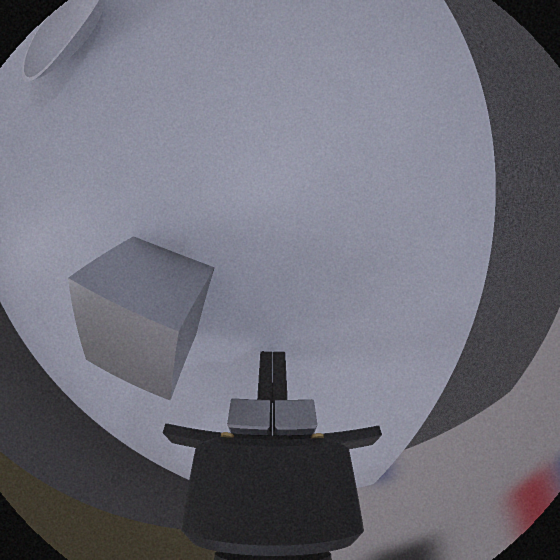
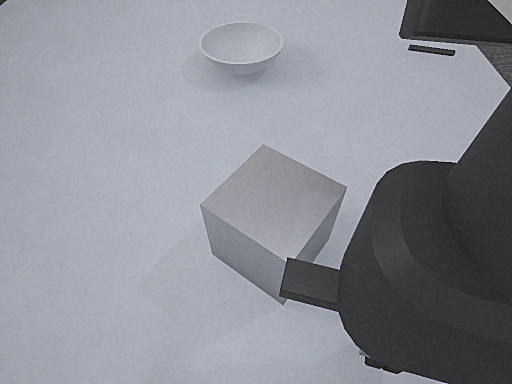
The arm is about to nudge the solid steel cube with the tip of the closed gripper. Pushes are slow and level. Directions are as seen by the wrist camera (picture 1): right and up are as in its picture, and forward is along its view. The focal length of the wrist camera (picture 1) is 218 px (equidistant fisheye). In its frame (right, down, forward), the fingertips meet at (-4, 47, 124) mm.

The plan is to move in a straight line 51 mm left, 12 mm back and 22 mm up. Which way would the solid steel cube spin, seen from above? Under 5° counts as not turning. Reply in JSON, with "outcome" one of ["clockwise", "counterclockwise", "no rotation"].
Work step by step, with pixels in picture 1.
The push goes from (272, 358) to (181, 324).
In picture 1, it goes mostly left.
The center of mass is at (144, 314). Projected to the push's height, it's at (159, 295).
The push's line passes below the center of mass.
Pushing left, below the center of mass, turns it clockwise.
Answer: {"outcome": "clockwise"}
